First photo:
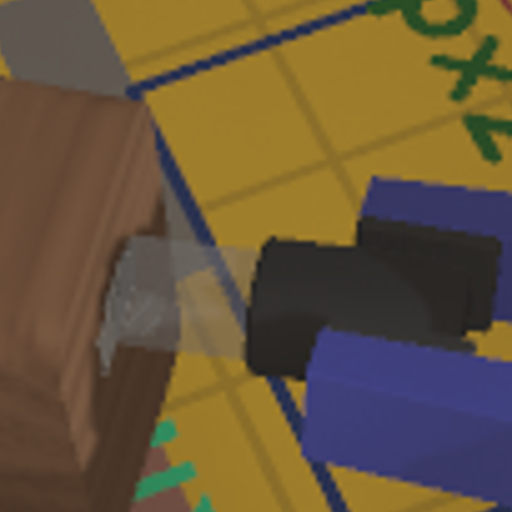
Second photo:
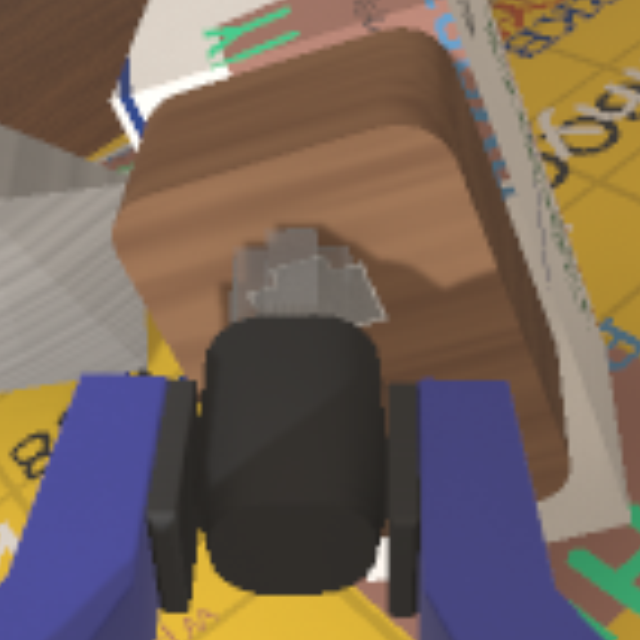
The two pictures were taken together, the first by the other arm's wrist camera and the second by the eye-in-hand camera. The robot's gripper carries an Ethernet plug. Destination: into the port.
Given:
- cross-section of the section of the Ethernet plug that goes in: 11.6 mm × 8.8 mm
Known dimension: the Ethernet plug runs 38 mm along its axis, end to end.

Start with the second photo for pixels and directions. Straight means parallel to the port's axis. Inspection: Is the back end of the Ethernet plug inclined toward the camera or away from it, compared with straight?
The back end is inclined 2° toward the camera.

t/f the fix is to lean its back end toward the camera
false

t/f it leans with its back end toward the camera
true

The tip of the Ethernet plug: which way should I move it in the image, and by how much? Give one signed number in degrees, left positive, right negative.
-4°

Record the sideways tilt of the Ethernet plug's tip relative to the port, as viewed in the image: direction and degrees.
Left, 4°

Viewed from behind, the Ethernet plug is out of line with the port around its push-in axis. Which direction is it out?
Clockwise

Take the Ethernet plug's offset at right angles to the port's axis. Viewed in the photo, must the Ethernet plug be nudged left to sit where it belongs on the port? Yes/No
No

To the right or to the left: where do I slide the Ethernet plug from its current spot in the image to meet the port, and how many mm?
To the right, 2.9 mm

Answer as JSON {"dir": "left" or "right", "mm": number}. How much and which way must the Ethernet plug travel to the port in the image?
{"dir": "right", "mm": 2.9}

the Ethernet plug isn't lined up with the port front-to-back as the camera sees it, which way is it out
forward, toward the camera

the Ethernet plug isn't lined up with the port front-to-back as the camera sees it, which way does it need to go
back, away from the camera

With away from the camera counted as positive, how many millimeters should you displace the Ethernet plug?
5.3 mm
